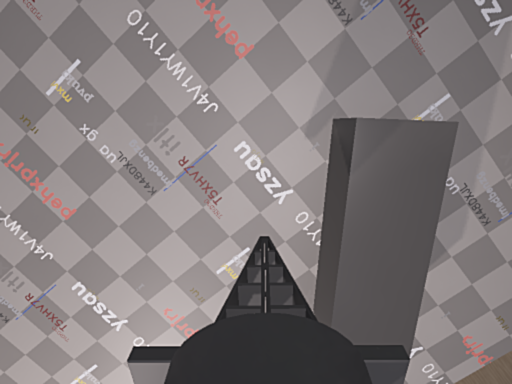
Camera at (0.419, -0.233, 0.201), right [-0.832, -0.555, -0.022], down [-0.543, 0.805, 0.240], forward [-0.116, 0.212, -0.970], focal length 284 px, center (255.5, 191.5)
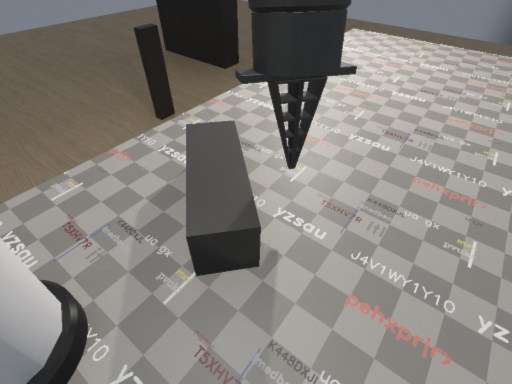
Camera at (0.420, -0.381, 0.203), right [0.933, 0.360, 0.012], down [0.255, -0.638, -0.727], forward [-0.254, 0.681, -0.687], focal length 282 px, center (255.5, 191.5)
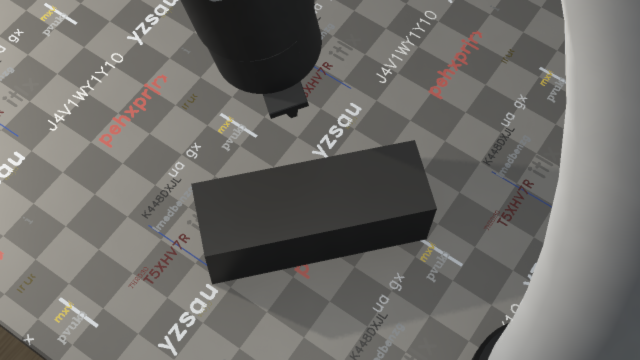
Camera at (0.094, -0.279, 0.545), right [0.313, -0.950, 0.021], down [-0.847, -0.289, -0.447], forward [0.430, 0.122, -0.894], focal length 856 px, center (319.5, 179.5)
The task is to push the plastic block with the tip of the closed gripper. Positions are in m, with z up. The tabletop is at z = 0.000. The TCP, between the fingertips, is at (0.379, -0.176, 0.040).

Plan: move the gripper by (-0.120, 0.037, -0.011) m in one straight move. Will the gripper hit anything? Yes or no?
Yes

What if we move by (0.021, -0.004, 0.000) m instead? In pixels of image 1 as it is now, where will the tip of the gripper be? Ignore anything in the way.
(238, 214)
